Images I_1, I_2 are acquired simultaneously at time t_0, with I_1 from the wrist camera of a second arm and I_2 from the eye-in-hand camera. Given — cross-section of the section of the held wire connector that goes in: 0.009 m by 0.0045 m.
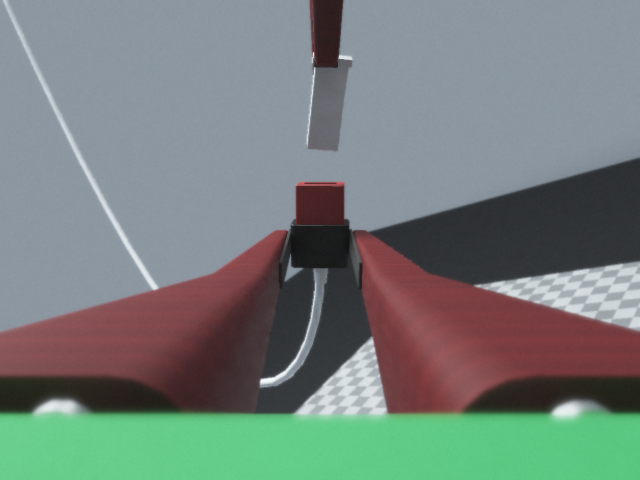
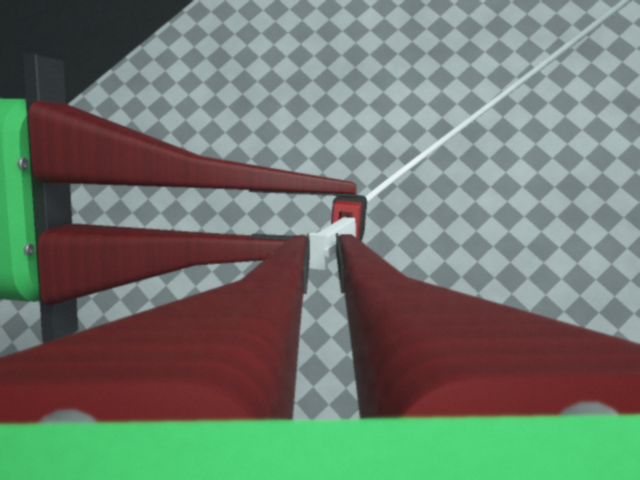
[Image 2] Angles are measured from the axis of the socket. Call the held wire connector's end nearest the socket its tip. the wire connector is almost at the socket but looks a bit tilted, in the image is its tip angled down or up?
its tip is angled up.
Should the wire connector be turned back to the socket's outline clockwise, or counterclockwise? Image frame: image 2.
clockwise
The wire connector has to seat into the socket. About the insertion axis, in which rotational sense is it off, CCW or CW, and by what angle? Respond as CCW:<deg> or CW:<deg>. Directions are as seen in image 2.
CCW:5
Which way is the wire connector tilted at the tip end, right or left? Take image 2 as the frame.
Right
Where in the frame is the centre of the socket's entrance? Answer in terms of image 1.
(320, 183)
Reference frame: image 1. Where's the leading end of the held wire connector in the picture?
(322, 148)
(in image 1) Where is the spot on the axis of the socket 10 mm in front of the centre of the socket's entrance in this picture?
(320, 148)
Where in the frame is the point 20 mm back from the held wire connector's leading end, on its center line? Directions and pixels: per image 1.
(330, 78)
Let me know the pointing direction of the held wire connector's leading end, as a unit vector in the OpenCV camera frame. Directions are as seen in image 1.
[-0.11, 0.88, 0.47]
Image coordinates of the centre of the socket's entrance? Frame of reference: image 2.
(344, 224)
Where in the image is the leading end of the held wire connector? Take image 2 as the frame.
(349, 230)
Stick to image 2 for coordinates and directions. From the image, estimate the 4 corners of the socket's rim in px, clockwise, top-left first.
(339, 211), (352, 212), (350, 238), (337, 237)
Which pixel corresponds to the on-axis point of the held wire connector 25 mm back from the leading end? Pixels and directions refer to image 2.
(318, 251)
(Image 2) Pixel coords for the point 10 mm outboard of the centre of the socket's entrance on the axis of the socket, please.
(342, 229)
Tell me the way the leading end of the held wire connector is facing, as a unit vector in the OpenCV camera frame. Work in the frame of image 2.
[0.42, -0.26, 0.87]
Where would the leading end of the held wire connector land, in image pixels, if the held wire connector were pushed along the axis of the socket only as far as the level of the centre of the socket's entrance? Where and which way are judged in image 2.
(351, 226)
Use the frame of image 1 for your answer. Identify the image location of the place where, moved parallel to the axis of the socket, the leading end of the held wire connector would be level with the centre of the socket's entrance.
(321, 182)
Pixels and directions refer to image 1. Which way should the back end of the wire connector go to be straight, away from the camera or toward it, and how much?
Away from the camera, 17 degrees.
